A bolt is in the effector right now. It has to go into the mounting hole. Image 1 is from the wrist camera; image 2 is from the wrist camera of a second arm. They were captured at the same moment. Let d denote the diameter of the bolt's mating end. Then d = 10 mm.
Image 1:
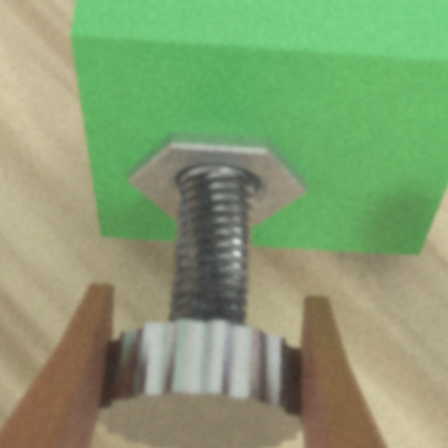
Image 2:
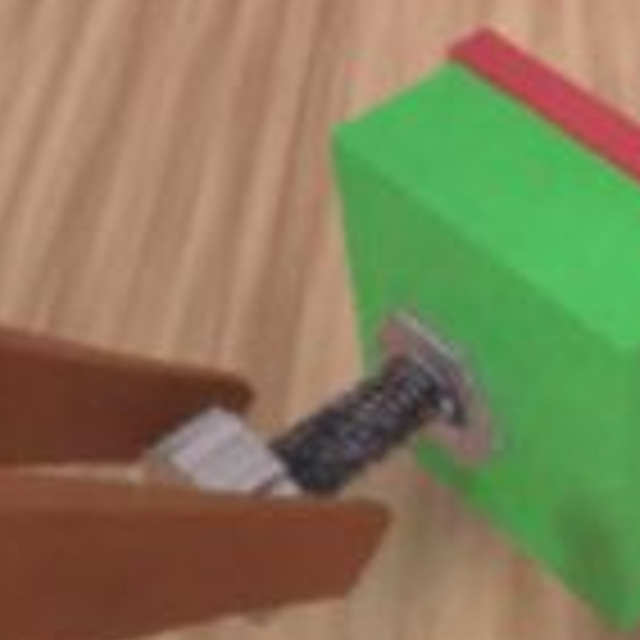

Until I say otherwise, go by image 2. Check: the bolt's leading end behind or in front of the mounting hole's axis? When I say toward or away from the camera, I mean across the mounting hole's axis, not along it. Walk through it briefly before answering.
Image 2: tip at [428, 383], mounting hole at [430, 393]
Image 1: tip at [217, 182], mounting hole at [217, 188]
Let g be the gap along the axis, d the offset away from image 2's camera, and s the offset downward in image 2
s ≈ -1.1 mm
In image 2 it looks -0.4 mm out along the axis: 0.92 g + 0.38 d = -0.4
In image 1 it looks -0.1 mm across the axis (right is positive): -0.58 d + 0.82 s = -0.1
Solving: g = 0.1 mm, d = -1.4 mm
So: in front
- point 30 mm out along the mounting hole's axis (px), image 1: [202, 411]
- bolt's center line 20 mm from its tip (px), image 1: [207, 326]
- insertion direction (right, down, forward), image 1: [0.03, -0.85, 0.52]
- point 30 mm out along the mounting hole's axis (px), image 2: [224, 536]
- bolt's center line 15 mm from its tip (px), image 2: [328, 451]
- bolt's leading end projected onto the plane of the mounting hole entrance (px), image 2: [429, 382]
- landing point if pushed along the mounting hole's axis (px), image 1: [217, 181]
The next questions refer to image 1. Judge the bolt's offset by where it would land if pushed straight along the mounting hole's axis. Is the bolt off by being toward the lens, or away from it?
Toward the lens, 1.9 mm.
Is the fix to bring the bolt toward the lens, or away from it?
Away from the lens, 1.9 mm.
